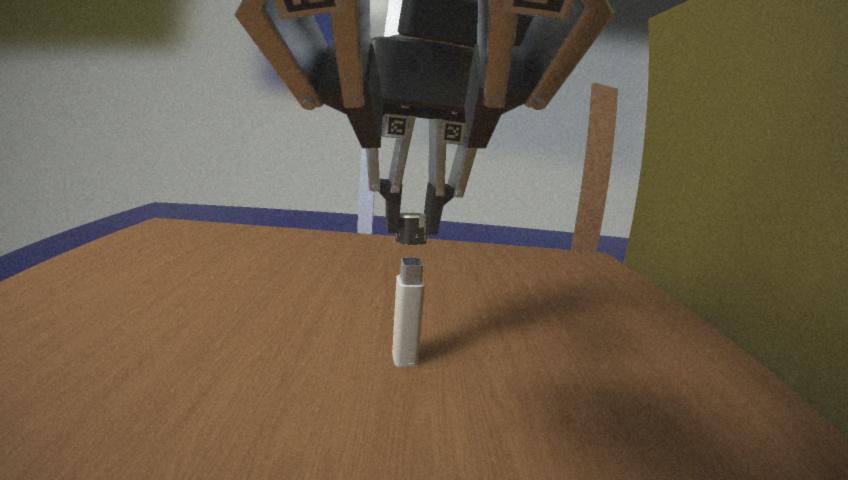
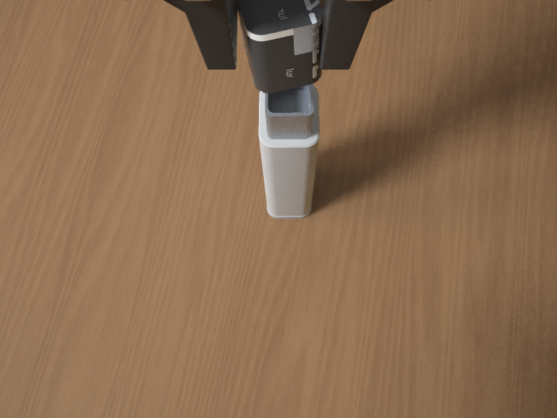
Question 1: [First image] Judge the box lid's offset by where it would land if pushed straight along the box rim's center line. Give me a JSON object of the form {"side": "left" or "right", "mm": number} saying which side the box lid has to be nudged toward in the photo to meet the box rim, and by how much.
{"side": "right", "mm": 2.1}
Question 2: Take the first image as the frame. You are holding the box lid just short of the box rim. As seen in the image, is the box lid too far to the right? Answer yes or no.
No
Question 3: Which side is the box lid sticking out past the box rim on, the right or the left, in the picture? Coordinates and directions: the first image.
left
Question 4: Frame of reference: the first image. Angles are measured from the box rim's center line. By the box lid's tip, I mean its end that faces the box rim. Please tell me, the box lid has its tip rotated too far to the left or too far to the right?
Too far to the right.
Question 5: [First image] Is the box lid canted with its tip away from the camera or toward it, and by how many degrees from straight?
Tip toward the camera, 6°
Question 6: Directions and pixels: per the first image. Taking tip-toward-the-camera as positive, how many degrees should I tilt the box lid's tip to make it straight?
-6 degrees
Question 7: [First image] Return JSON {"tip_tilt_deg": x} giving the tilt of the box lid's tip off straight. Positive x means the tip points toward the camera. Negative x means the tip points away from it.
{"tip_tilt_deg": 6}
